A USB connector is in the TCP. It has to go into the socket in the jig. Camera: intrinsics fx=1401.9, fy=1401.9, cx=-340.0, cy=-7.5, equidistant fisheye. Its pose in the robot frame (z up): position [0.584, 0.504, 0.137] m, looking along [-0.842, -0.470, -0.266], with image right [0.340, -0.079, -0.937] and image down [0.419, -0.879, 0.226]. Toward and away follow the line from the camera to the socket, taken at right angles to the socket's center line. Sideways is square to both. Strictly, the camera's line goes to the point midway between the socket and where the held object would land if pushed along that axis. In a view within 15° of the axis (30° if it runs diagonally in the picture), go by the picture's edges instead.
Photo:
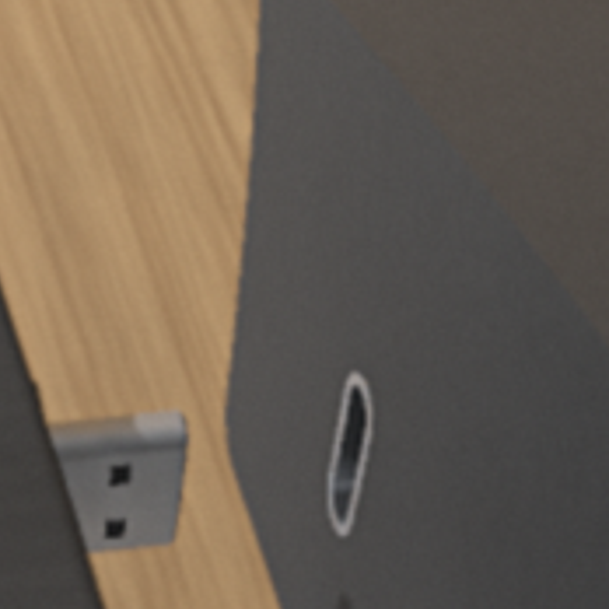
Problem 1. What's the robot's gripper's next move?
It's lined up and straight, so slide it straight in.
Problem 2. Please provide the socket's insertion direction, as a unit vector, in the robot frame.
[0.41, 0.05, -0.91]
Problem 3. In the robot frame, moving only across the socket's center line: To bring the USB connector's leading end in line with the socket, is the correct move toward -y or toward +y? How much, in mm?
0 mm
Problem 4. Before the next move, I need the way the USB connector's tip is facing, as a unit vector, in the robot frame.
[0.41, 0.05, -0.91]
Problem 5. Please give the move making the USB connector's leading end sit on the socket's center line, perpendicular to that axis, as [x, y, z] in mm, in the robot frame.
[0.0, 0.0, 0.0]
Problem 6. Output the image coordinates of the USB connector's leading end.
(178, 478)
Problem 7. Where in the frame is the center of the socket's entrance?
(349, 456)
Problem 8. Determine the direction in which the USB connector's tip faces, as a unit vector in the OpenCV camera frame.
[0.99, -0.07, -0.13]
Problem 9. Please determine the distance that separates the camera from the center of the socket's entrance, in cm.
7.5 cm
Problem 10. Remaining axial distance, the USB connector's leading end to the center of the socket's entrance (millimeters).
9 mm
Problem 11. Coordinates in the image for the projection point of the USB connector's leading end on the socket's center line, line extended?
(178, 478)
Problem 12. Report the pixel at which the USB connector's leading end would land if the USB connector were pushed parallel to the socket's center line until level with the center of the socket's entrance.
(349, 456)
